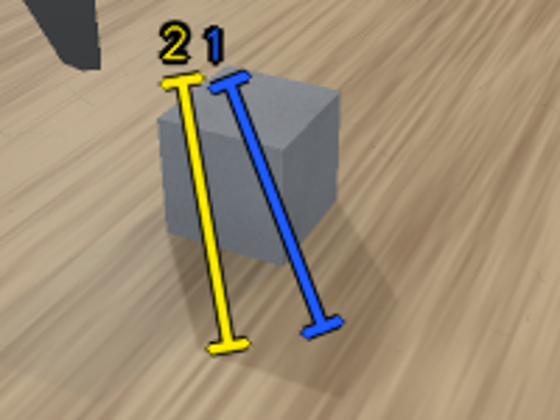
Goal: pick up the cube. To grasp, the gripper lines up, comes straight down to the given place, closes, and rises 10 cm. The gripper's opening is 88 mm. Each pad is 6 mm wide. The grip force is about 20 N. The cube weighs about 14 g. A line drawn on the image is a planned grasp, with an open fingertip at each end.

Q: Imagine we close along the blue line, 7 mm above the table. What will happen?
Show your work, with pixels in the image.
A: Open fingertips: (229, 82) and (322, 327)
Way in: clear.
The fingers overlap it by 18 mm from their tips.
Width at the pads: 33 mm
Once gripped, the pads press on it about 10° from head-on.
Weight: about 14 g
Center of mass: (253, 161), 3 mm horizontally from the middle of where it's gripped
The pads can hold that.
Answer: It's held firmly, and lifts cleanly.
